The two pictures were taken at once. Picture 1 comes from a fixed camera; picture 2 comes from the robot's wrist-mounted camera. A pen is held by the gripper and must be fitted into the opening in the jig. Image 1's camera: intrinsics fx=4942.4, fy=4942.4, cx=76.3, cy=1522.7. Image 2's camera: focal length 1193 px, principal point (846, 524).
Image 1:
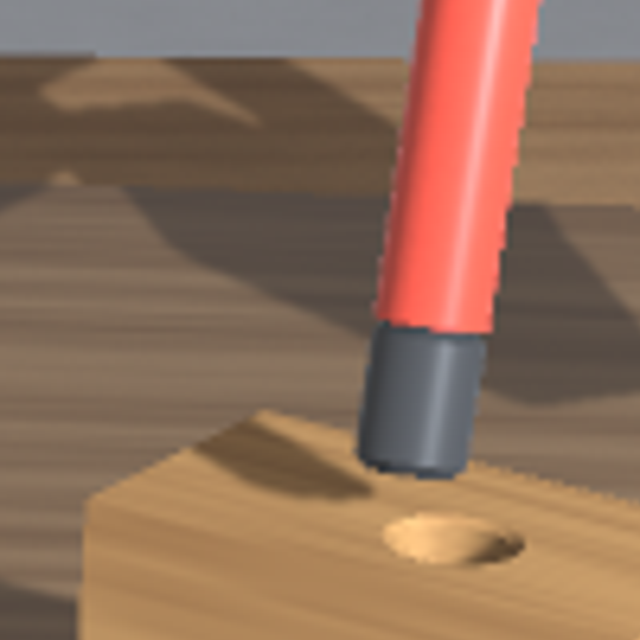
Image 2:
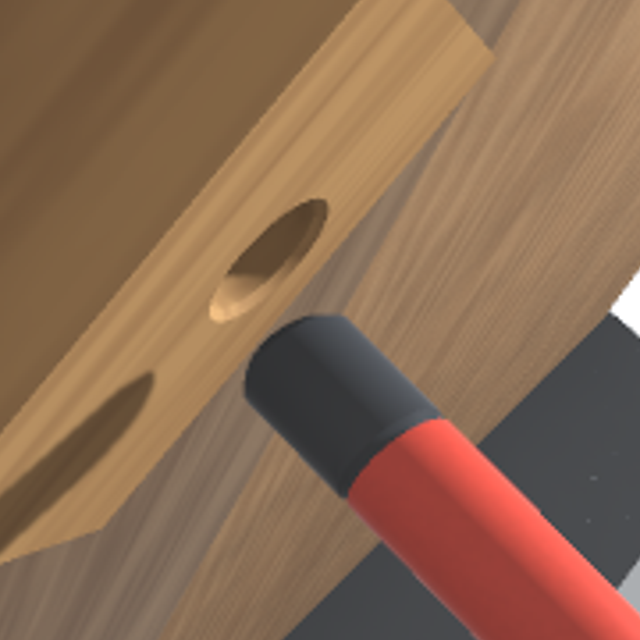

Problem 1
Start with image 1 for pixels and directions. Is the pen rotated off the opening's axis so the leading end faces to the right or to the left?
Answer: Left

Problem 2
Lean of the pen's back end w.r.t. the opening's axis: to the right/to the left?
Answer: Right

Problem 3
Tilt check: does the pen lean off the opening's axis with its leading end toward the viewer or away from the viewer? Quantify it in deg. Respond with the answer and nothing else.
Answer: Toward, 14°

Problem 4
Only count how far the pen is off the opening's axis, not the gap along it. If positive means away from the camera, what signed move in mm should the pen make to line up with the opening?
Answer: -1.4 mm
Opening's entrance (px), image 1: (453, 540)
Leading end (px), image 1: (408, 473)
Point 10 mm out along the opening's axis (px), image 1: (465, 416)
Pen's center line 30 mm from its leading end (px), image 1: (468, 77)
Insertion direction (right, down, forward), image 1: [-0.05, 0.85, 0.52]
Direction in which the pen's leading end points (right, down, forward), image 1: [-0.13, 0.95, 0.29]
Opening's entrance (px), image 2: (271, 260)
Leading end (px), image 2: (290, 350)
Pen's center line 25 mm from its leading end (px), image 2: (535, 602)
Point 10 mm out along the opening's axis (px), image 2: (388, 357)
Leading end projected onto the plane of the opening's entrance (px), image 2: (235, 306)
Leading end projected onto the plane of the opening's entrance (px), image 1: (403, 529)
